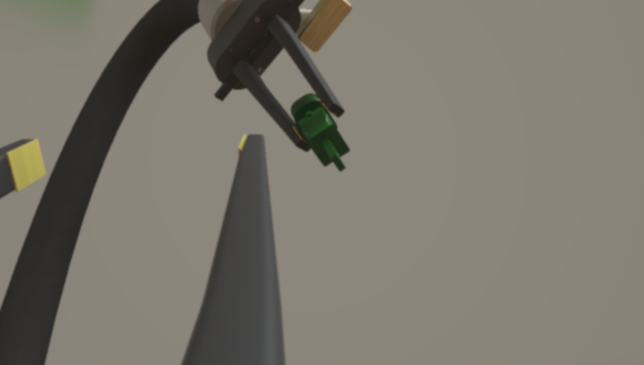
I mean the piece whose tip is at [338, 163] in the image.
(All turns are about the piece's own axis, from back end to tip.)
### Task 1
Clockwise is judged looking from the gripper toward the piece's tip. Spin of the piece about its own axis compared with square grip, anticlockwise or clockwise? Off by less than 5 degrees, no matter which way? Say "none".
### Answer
anticlockwise
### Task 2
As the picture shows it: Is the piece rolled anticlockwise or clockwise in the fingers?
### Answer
clockwise
